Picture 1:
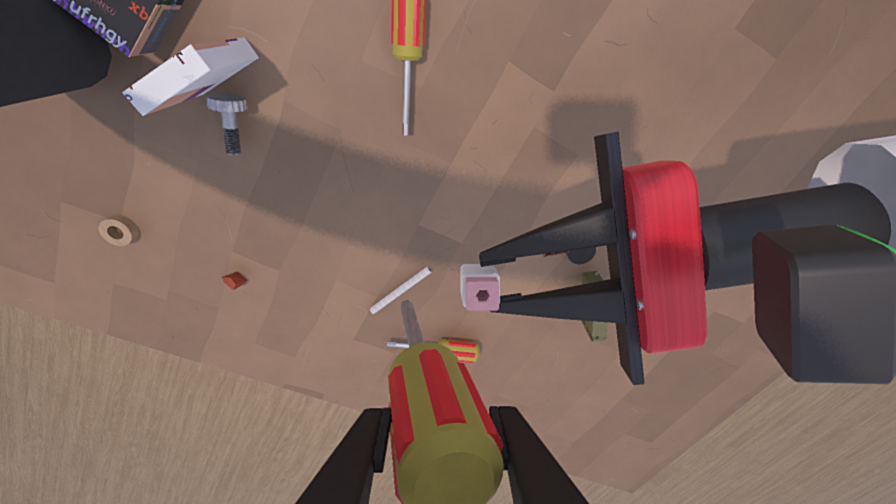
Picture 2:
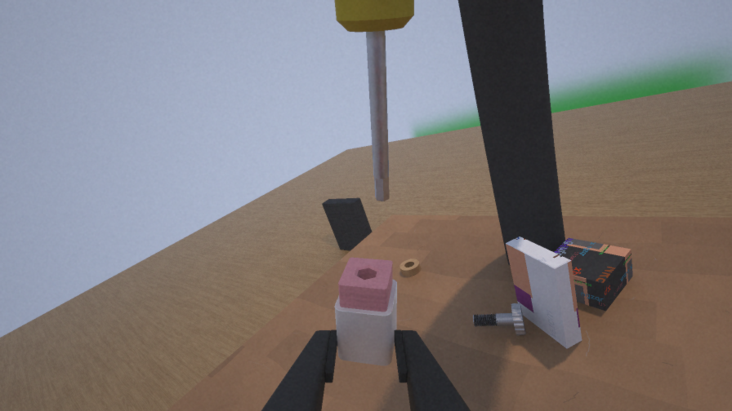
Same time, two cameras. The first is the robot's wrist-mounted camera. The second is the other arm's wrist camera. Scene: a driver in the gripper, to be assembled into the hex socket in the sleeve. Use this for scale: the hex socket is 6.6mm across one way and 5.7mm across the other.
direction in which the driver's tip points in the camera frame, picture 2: [0.06, 0.85, 0.53]
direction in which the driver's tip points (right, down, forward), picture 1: [-0.19, -0.23, 0.96]

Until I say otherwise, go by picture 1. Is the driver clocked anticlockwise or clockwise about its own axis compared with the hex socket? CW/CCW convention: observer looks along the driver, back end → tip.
anticlockwise

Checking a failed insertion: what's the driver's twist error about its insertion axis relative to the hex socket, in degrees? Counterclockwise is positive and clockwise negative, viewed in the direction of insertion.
20.0°
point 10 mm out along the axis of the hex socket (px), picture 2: [366, 243]
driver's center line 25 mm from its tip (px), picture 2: [379, 137]
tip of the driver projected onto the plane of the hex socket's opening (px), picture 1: [408, 297]
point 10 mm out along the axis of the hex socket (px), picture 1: [485, 303]
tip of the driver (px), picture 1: [406, 305]
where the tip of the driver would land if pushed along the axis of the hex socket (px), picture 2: [382, 222]

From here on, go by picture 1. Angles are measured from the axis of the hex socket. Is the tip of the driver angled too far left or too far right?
Too far left
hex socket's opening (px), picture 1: [482, 296]

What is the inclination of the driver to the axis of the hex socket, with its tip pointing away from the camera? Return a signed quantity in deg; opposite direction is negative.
-0.8

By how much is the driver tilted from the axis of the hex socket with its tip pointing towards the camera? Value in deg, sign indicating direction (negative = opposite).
0.8
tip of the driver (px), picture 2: [382, 198]
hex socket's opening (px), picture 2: [366, 272]
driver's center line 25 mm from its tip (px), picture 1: [412, 328]
